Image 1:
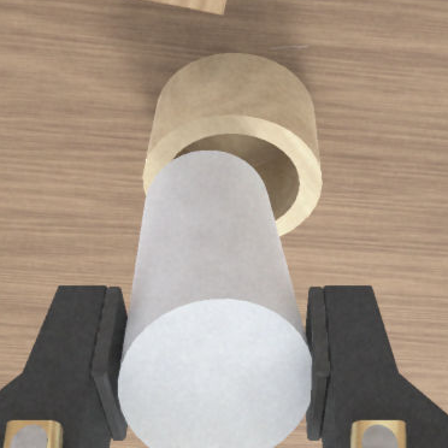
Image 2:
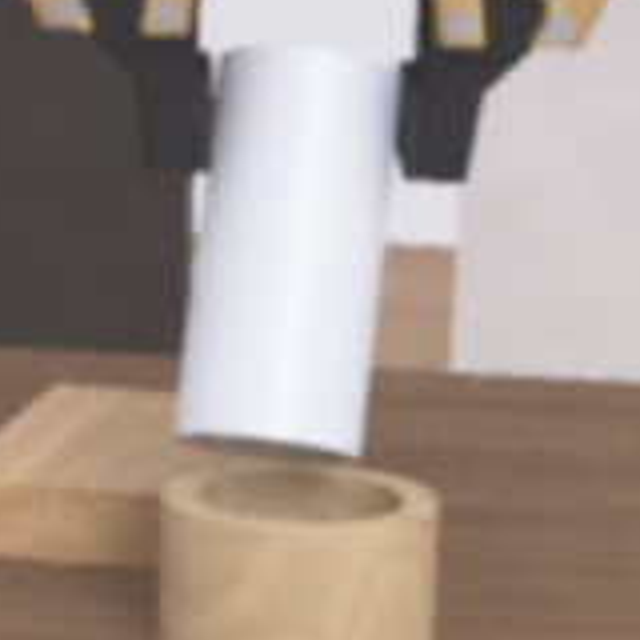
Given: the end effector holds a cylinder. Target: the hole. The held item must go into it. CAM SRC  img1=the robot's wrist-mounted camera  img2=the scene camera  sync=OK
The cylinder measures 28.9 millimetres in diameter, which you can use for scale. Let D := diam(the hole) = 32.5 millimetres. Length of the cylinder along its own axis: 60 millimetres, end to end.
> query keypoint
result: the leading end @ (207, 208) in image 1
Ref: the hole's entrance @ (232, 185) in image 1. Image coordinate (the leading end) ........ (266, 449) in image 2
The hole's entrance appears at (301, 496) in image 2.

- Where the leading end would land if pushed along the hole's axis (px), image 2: (265, 496)
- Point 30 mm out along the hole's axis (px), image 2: (308, 307)
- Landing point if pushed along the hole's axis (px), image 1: (209, 185)
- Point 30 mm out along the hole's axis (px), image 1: (228, 287)
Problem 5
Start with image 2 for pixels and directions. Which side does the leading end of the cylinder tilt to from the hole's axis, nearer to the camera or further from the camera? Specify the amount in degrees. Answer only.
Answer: 20.8° nearer
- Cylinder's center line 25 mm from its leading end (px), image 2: (285, 291)
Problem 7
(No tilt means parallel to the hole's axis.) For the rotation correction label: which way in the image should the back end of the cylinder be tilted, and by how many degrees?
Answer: Left, 4.7°
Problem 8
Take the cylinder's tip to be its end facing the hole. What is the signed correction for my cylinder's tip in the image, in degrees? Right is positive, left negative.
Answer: 4.7°
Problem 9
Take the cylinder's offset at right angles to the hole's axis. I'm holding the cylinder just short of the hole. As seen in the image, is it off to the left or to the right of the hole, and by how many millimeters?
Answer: To the left, 6 mm
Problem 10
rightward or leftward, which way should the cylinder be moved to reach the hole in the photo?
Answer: rightward
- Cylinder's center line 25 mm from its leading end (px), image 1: (210, 263)
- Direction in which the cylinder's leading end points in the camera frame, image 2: [-0.11, 0.99, -0.05]
